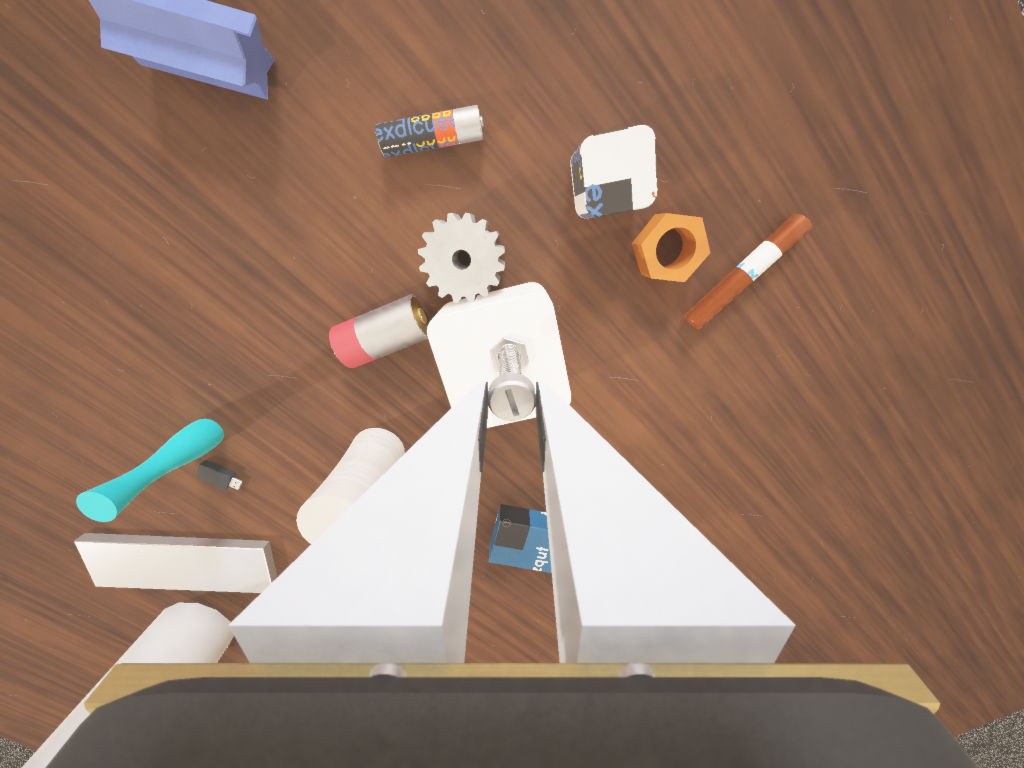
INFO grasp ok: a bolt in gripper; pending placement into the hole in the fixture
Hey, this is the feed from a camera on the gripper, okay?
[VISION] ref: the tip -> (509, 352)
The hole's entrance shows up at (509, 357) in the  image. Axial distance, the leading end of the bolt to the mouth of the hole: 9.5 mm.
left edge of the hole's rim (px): (498, 357)
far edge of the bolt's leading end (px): (509, 361)
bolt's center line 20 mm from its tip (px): (510, 373)
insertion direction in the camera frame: [0.00, -0.38, 0.93]
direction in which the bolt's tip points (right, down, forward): [-0.04, -0.53, 0.84]
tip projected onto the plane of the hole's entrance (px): (509, 346)
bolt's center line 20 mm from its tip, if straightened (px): (509, 366)

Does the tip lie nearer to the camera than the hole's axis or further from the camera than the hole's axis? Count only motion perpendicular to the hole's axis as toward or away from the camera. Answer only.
nearer

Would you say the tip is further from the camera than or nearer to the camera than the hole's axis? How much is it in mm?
nearer, 5.6 mm

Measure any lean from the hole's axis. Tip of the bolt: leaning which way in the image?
Left

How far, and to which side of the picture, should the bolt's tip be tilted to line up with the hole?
2° to the right

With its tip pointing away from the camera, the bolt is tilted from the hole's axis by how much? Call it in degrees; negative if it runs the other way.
-10

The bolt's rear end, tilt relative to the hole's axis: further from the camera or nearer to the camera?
further
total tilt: 10 degrees
